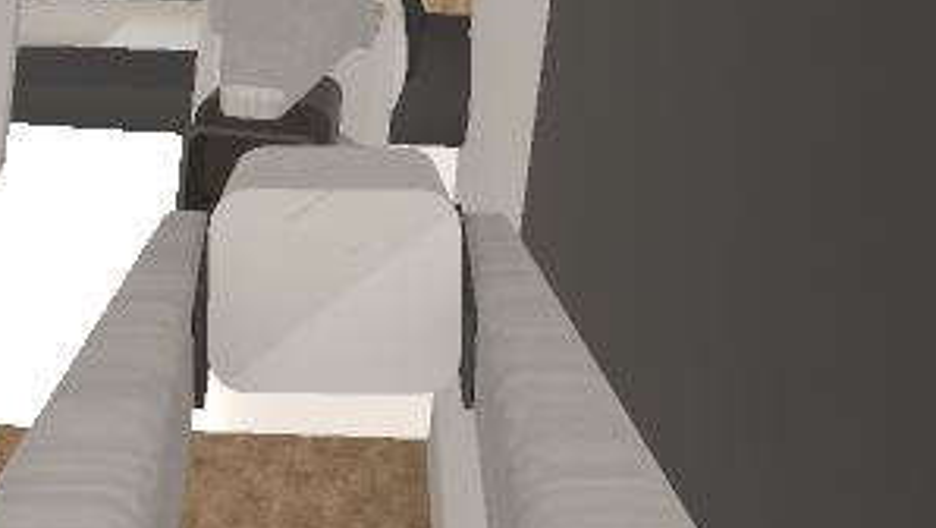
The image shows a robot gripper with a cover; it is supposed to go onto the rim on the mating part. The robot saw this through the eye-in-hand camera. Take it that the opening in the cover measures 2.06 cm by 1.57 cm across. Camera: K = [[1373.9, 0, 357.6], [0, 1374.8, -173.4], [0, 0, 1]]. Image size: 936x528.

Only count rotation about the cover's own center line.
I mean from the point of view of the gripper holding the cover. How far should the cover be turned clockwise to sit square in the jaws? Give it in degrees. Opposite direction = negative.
0
